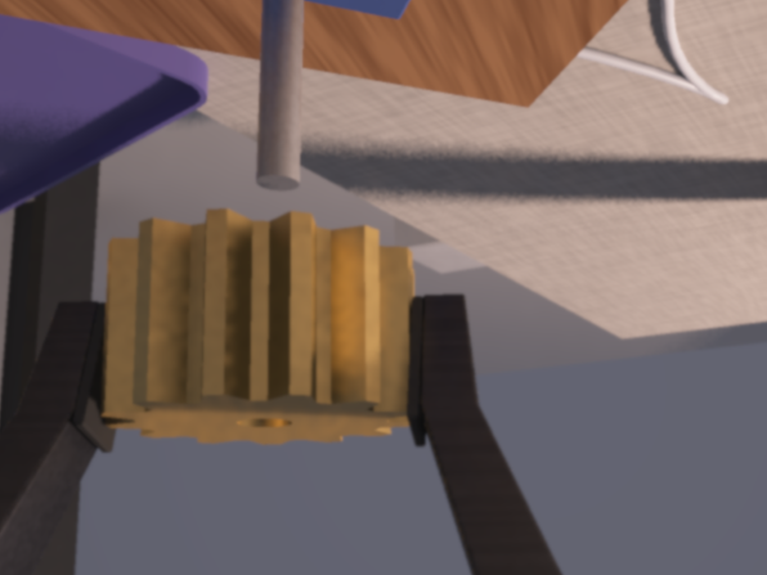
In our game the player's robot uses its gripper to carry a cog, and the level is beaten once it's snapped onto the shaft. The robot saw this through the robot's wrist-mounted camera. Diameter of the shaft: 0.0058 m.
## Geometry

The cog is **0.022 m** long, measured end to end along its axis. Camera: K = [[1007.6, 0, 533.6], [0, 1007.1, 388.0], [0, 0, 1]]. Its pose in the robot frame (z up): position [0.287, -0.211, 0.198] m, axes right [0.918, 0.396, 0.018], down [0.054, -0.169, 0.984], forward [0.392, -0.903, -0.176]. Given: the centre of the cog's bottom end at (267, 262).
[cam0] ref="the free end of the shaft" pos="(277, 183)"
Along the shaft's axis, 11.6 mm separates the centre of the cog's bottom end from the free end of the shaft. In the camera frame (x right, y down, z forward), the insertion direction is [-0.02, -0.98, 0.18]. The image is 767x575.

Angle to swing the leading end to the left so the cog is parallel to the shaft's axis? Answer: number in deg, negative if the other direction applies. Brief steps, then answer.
Leading end at (267, 262)
20 mm back along its center line: (265, 407)
If it were straight, that would be at (262, 408)
The difference has a component of 2.6 px to the right
At about 7.83 px/mm, that's 2.6 / 7.83 = 0.3 mm
Its tail end leans asin(0.3 / 20) = 1° that way, so its leading end points to the left
=> -1
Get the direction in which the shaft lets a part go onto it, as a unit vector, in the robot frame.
[0.00, 0.00, -1.00]
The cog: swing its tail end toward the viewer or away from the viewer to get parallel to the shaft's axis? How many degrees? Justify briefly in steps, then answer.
Leading end at (267, 262)
20 mm back along its center line: (265, 407)
If it were straight, that would be at (262, 408)
The difference has a component of 0.5 px toward the viewer
At about 1.18 px/mm, that's 0.5 / 1.18 = 0.4 mm
Its tail end leans asin(0.4 / 20) = 1° that way, so its leading end points away from the viewer
=> 1° away
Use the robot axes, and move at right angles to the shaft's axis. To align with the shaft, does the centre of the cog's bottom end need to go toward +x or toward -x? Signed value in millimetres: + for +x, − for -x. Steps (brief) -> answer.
Move to the right ≈ 1.1 mm, along [0.99, 0.15, 0.00]
Move away from the viewer ≈ 0.2 mm, along [0.15, -0.99, 0.00]
x: 1.1 × 0.99 + 0.2 × 0.15 = 1.1 mm
=> 1.1
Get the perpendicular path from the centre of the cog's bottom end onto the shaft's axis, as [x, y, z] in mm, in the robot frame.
[1.1, 0.0, 0.0]
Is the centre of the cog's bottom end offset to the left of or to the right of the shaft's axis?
Left
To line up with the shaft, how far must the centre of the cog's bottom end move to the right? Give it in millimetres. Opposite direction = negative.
1.1
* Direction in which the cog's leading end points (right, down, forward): [-0.04, -0.98, 0.19]
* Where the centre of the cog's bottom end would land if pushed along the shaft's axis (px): (269, 182)
